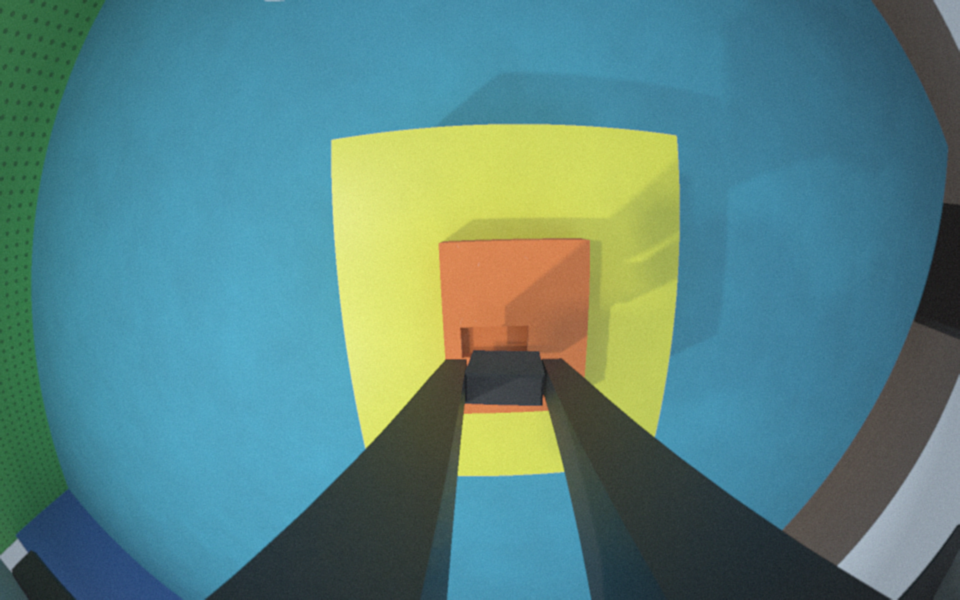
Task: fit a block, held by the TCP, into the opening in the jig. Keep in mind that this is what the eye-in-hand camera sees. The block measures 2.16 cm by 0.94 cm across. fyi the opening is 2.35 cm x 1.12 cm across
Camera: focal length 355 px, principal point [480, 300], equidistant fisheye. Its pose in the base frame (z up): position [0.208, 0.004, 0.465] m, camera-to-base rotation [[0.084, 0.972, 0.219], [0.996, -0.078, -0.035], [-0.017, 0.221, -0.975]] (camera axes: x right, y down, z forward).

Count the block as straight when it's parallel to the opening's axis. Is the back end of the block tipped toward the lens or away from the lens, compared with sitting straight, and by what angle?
Toward the lens, 4°
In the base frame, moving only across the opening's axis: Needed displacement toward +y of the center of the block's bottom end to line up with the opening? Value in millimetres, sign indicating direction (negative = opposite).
-3.3
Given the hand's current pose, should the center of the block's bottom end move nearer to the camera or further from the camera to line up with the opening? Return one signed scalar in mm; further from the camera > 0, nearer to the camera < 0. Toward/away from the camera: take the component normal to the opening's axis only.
-5.2
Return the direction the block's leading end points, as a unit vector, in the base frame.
[0.07, 0.07, -0.99]
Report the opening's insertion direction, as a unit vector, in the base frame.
[0.00, 0.00, -1.00]
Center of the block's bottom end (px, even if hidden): [506, 363]
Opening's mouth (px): [494, 342]
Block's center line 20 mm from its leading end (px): [504, 386]
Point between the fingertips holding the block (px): [503, 370]
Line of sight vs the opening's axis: 20 degrees
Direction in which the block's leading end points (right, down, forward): [0.10, -0.15, 0.98]
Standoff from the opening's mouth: 7.7 mm
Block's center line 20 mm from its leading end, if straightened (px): [509, 391]
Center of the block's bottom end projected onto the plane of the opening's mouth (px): [504, 354]
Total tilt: 6 degrees
